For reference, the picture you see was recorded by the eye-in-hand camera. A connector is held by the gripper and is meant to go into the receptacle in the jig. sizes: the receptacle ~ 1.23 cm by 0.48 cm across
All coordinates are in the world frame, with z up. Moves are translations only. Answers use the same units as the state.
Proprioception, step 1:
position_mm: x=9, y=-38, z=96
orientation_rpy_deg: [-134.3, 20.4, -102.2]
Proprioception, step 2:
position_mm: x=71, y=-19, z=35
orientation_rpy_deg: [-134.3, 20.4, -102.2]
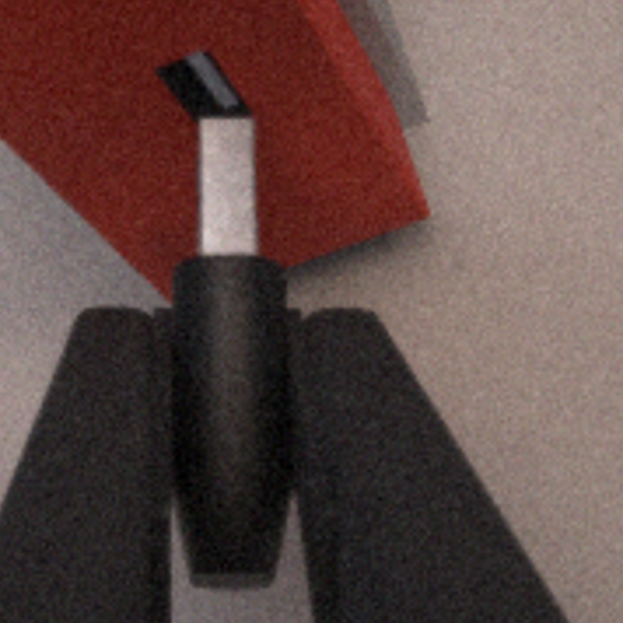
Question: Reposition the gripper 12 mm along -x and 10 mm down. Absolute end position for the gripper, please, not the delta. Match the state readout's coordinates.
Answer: x=59, y=-19, z=25
